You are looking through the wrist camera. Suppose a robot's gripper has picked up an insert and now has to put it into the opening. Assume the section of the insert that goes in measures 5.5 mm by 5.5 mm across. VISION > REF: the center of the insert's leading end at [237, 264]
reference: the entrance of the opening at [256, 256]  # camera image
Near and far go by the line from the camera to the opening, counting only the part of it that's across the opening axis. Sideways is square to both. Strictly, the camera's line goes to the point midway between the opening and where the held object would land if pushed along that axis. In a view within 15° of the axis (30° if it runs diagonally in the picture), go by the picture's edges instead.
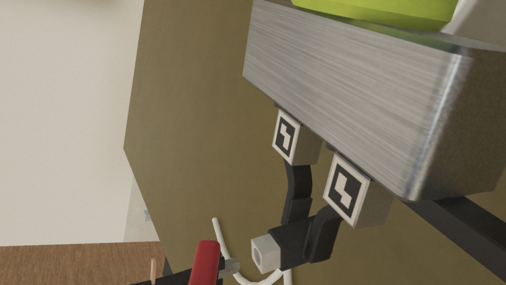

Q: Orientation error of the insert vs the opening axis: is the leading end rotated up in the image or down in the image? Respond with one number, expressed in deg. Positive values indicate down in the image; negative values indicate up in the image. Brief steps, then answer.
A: Leading end at [237, 264]
20 mm back along its center line: [185, 280]
If it were straight, that would be at [183, 282]
The difference has a component of 1.4 px up in the image
At about 3.06 px/mm, that's 1.4 / 3.06 = 0.5 mm
Its back end leans asin(0.5 / 20) = 1° that way, so its leading end points down in the image
Answer: 1
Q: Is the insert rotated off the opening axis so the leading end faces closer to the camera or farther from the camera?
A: Farther
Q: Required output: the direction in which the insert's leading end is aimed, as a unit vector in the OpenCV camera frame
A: [0.85, -0.10, 0.52]
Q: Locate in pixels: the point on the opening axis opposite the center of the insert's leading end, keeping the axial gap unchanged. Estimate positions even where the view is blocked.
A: [238, 262]
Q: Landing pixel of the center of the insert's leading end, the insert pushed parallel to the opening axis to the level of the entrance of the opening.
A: [255, 258]
